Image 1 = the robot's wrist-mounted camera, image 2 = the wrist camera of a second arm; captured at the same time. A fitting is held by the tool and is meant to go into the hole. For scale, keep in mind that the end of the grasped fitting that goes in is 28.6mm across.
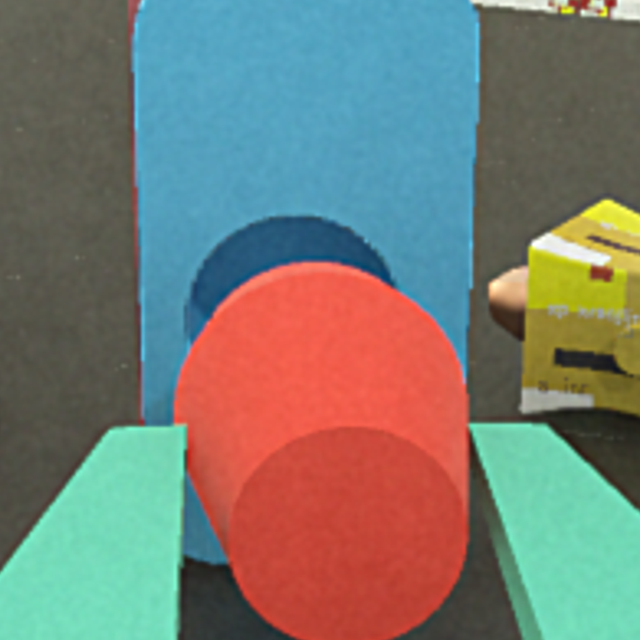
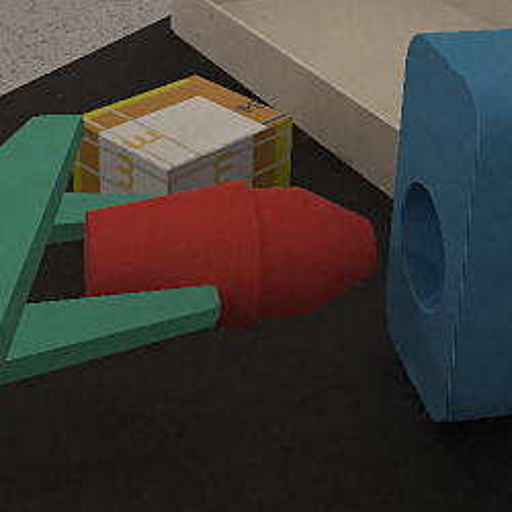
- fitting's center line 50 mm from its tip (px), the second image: (149, 259)
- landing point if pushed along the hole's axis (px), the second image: (423, 241)

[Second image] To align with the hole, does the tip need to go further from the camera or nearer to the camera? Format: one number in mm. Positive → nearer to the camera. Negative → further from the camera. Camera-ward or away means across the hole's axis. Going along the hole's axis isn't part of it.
-1.7

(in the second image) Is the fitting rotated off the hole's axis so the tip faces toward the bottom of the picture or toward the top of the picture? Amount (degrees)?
down, 1 deg
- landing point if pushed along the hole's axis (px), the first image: (300, 308)
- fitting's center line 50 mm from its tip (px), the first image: (336, 485)
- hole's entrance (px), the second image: (421, 246)

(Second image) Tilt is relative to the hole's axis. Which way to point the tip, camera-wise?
Toward the camera.

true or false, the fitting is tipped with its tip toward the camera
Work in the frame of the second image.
false
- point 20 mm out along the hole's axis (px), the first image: (299, 372)
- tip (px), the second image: (367, 246)
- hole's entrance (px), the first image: (293, 321)
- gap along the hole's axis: 13.4 mm
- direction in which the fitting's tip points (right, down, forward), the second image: [0.98, -0.02, 0.22]
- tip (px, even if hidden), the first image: (304, 340)
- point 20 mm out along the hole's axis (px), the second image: (337, 253)
